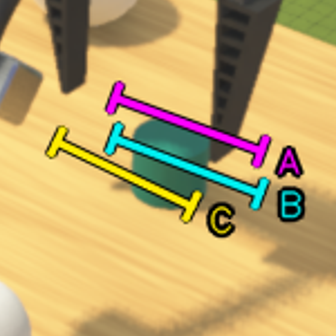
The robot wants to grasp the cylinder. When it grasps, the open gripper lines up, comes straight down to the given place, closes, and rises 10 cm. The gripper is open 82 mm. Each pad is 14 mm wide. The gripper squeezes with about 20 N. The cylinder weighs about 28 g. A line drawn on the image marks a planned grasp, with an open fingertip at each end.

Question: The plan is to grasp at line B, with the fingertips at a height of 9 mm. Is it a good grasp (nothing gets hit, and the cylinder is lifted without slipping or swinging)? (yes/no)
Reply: yes
